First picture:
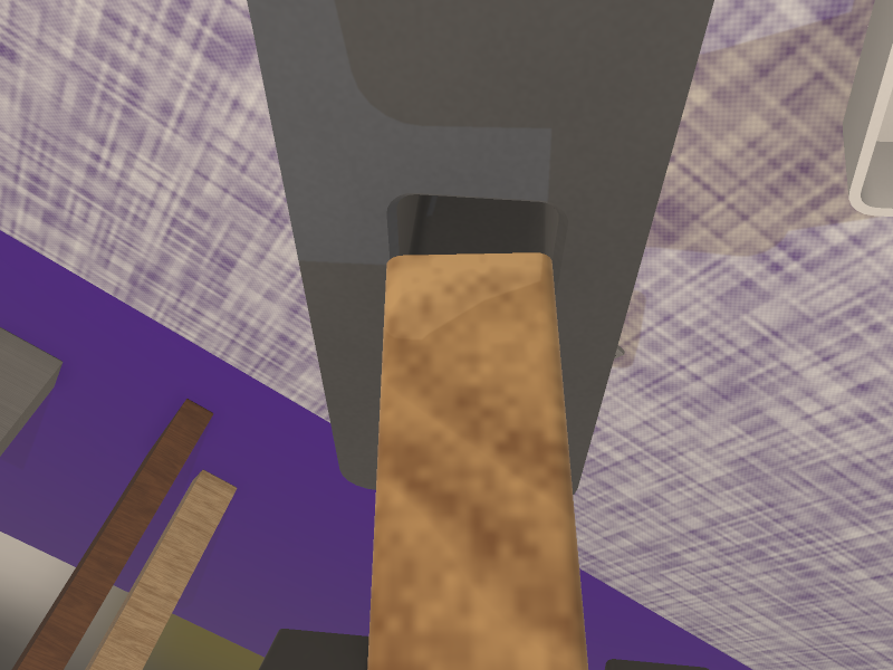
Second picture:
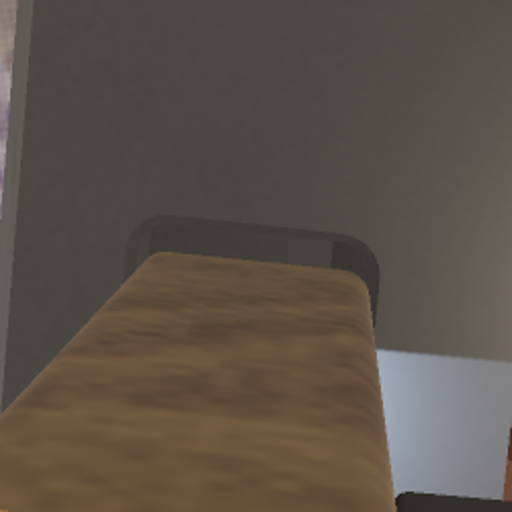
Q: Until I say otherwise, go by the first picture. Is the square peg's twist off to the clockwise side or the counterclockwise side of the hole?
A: counterclockwise

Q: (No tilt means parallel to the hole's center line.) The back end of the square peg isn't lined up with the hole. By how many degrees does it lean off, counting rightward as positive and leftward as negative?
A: +5°

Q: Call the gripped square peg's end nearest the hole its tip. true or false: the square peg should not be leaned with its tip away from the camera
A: false

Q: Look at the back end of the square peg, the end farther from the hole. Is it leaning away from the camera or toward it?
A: Away

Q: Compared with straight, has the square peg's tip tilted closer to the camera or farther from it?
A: Closer to the camera.
